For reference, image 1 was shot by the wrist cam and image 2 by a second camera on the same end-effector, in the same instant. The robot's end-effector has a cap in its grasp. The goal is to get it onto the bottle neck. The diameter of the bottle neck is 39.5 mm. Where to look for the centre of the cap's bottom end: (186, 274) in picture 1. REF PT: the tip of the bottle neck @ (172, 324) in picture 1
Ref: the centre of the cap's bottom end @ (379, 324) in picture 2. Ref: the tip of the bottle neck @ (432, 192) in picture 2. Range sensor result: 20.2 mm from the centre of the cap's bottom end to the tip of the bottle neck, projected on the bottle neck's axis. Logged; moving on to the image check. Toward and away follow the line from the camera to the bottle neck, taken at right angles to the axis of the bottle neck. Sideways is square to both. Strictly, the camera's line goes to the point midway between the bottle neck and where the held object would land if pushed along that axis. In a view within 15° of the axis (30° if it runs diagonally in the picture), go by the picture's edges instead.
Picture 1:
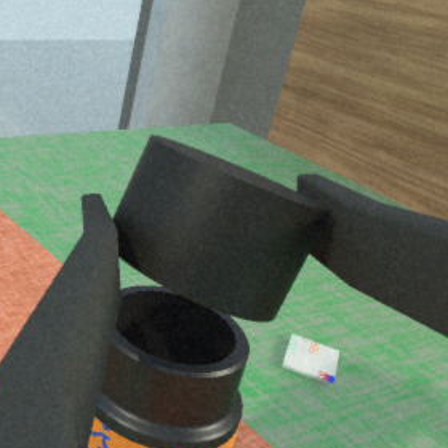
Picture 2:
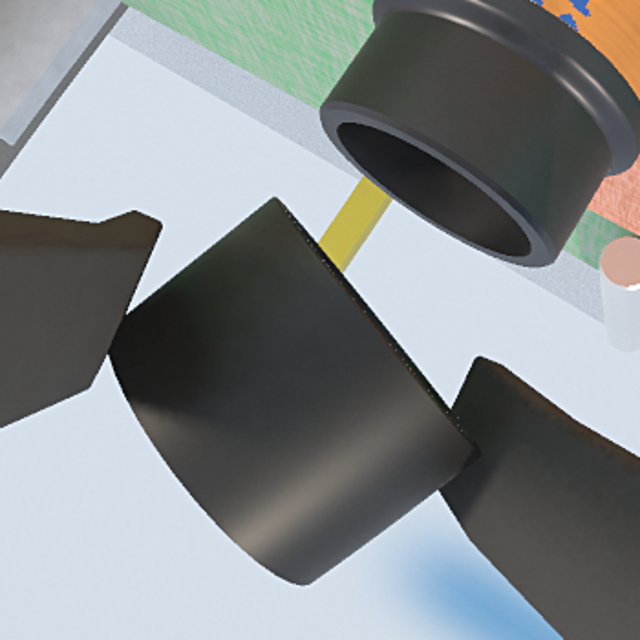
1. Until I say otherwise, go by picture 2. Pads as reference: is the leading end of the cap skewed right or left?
Right

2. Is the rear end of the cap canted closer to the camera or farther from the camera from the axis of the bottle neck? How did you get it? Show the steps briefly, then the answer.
If it were straight, the cap would be seen about 85° from end-on
It's seen about 91° from end-on
Its rear end leans 91 - 85 = 6° farther from the camera, so its leading end points closer to the camera
Final answer: Farther

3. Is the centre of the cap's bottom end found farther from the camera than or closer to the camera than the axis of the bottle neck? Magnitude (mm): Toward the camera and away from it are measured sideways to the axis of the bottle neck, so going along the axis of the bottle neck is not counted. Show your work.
Picture 2: leading end at (379, 324), bottle neck at (432, 192)
Picture 1: leading end at (186, 274), bottle neck at (172, 324)
Let g be the gap along the axis, d the offset away from picture 2's camera, and s the offset to the right in picture 2
s ≈ 3.9 mm
In picture 2 it looks 17.9 mm out along the axis: 0.97 g + 0.24 d = 17.9
In picture 1 it looks 0.4 mm across the axis (right is positive): -0.53 d - 0.85 s = 0.4
Solving: g = 20.2 mm, d = -7.0 mm
Final answer: Closer, 7.0 mm

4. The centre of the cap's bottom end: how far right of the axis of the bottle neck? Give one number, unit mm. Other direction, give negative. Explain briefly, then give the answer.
Leading end at (379, 324), bottle neck at (432, 192)
Gap along the axis ≈ 20.2 mm
Pushed straight on, it lands at (463, 197)
Its miss has a component of 28.5 px right
Scale that way ≈ 7.31 px/mm
Offset = 28.5 / 7.31 = 3.9 mm
Final answer: 3.9

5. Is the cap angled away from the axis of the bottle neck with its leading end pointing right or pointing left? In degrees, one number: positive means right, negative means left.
17

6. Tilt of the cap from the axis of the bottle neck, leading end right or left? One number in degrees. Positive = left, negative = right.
-17
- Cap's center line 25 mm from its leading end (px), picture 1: (232, 180)
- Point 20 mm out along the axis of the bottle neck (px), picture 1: (188, 259)
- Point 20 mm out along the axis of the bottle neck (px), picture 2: (353, 311)
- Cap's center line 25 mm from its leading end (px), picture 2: (229, 441)
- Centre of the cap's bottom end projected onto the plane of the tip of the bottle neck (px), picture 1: (169, 341)
